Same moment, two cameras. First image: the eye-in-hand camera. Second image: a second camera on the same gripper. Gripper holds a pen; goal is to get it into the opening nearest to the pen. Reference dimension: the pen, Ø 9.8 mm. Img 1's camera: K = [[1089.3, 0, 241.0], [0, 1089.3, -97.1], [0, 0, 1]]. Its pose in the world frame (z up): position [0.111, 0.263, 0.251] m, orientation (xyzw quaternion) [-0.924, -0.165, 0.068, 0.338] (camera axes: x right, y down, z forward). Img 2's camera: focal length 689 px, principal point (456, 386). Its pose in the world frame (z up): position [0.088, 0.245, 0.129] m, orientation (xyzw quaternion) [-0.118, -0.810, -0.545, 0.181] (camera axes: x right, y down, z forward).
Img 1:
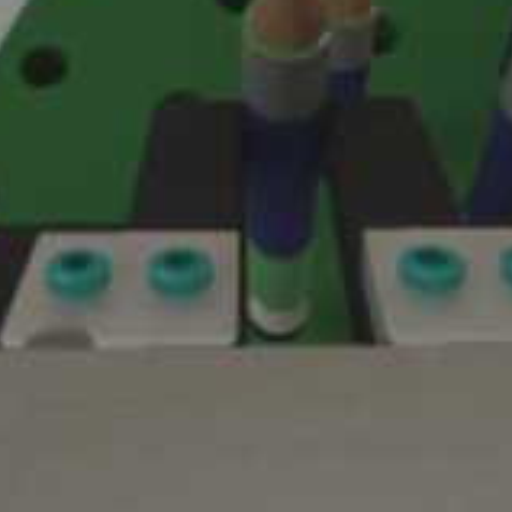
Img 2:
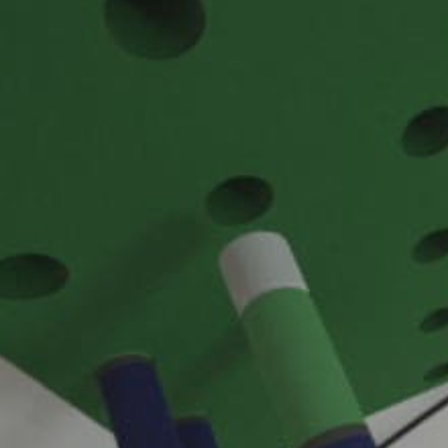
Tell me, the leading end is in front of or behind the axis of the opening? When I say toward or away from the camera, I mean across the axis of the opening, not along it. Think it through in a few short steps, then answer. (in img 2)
Img 2: leading end at (251, 250), opening at (239, 201)
Img 1: leading end at (278, 306), opening at (277, 312)
Let g be the gap along the axis, d the offset away from img 2's camera, and s the offset to the right in img 2
s ≈ -1.1 mm
In img 2 it looks 6.5 mm out along the axis: 0.76 g + 0.65 d = 6.5
In img 1 it looks 0.9 mm out along the axis: 0.34 g + 0.89 d + 0.3 s = 0.9
Solving: g = 10.9 mm, d = -2.8 mm
Final answer: in front
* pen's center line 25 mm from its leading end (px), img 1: (280, 246)
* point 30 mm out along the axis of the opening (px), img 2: (310, 368)
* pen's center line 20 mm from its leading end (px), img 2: (301, 369)
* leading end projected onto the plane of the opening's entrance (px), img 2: (227, 191)
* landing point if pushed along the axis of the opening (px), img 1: (277, 329)
